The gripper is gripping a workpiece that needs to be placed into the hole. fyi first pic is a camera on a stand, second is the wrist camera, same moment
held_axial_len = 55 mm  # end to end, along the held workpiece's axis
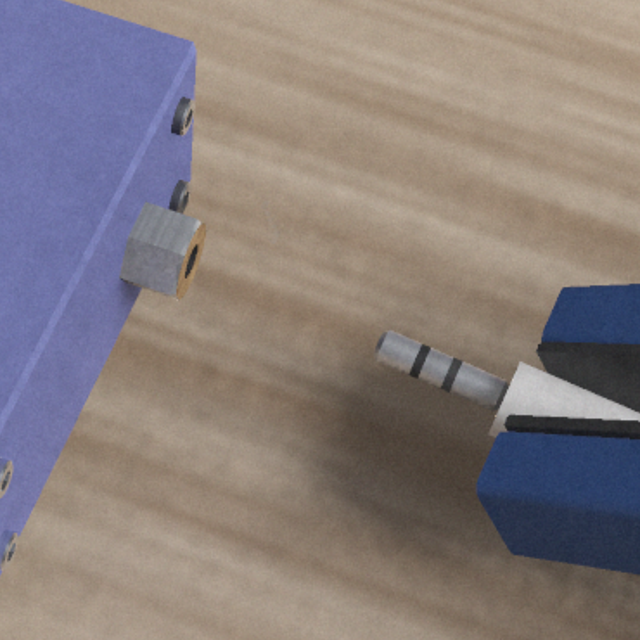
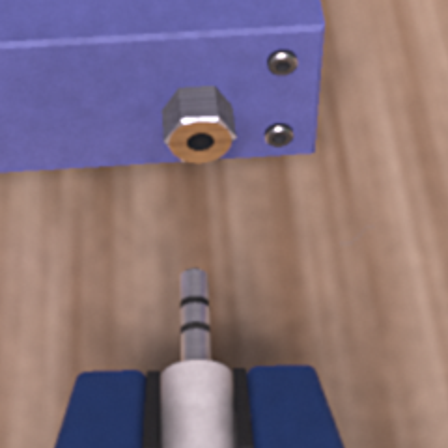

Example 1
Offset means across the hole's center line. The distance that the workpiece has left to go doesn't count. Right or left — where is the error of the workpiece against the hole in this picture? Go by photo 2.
Left
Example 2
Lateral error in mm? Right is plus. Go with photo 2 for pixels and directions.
-2 mm
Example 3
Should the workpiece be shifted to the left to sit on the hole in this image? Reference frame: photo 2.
No
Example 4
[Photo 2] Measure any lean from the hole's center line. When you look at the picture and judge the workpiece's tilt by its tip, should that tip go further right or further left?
The tip should go further left.
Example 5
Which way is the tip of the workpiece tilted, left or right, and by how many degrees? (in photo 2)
Right, 3 degrees
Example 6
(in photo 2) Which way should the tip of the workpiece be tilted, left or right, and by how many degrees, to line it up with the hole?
Left, 3 degrees
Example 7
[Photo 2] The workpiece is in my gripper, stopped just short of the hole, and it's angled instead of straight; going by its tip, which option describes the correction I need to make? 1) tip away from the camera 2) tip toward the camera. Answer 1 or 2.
1
